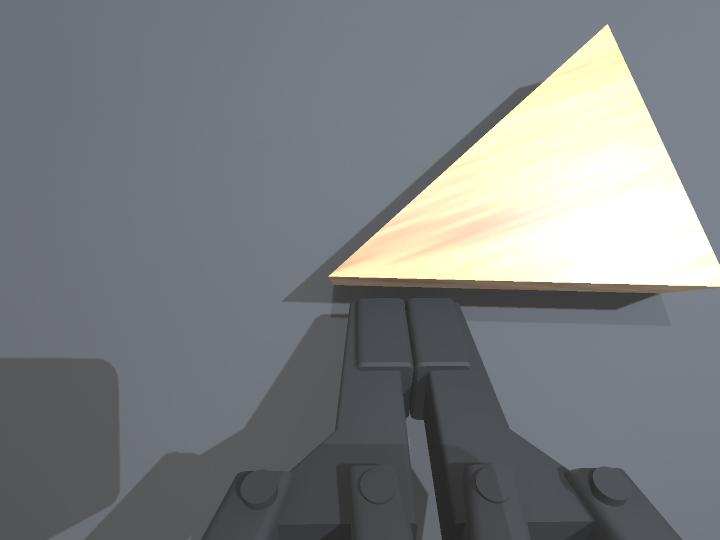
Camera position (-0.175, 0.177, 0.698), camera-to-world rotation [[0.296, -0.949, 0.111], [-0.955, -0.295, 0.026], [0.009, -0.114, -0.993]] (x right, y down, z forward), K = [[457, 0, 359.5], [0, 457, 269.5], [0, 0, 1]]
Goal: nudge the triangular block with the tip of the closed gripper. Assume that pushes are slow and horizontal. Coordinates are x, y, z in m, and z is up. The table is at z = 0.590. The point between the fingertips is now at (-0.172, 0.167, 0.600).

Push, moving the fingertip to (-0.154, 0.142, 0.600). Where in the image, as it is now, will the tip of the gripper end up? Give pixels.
(541, 279)

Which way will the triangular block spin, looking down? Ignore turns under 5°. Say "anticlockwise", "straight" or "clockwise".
straight

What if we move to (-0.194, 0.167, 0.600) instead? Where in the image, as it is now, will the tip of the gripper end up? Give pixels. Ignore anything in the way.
(372, 427)
